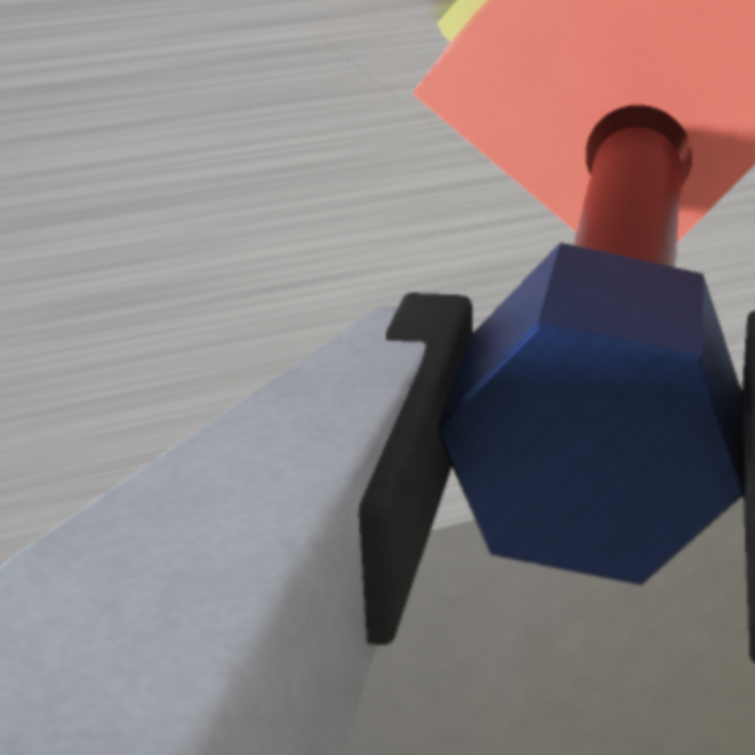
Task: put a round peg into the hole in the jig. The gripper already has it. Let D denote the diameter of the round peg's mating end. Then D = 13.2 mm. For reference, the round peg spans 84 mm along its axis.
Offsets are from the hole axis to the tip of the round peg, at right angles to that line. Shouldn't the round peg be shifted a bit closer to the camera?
Yes
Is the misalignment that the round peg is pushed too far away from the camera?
Yes
